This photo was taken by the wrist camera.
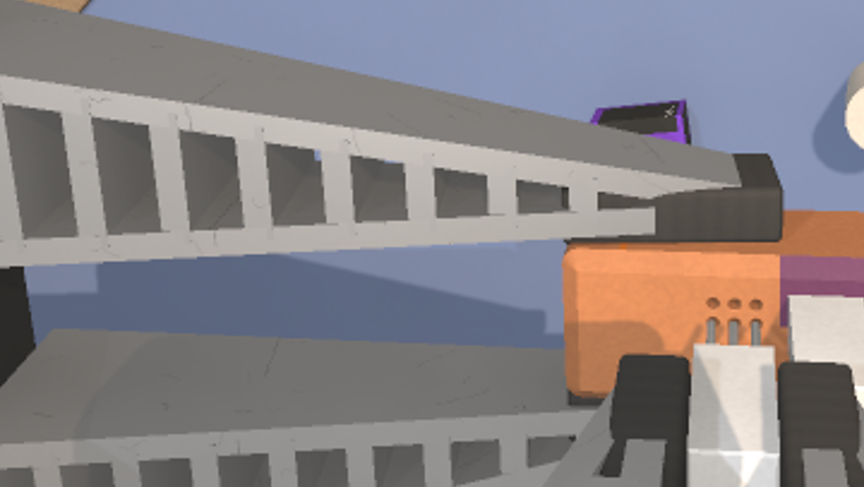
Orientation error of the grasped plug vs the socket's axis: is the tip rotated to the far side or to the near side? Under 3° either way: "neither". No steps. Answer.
neither

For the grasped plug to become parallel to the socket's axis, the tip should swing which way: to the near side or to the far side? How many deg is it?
0°

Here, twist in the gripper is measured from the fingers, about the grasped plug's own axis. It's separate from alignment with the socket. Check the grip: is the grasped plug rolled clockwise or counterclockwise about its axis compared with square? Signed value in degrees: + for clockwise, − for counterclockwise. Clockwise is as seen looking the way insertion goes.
0
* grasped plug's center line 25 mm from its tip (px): [733, 461]
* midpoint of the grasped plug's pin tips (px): [733, 334]
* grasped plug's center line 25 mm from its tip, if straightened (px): [731, 461]

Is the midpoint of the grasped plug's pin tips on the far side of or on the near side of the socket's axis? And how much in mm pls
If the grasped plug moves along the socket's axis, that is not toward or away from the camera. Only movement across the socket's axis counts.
0.0 mm
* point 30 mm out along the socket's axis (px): [733, 461]
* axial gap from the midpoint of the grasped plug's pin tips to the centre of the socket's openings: 5.0 mm
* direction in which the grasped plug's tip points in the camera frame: [0.14, -0.27, 0.95]
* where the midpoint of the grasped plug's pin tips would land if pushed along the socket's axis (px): [733, 314]
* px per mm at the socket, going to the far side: 7.5
